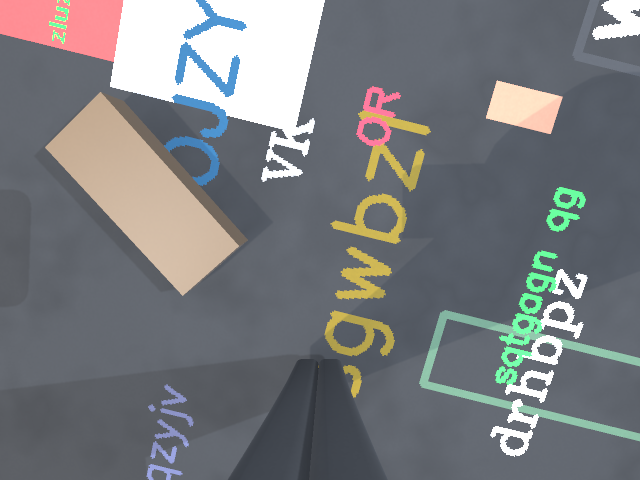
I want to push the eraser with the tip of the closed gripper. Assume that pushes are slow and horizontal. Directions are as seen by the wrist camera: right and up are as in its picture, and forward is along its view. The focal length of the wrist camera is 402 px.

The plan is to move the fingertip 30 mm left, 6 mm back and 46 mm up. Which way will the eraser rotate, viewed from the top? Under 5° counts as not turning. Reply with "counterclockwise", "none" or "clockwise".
counterclockwise

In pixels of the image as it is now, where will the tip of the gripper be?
(214, 220)
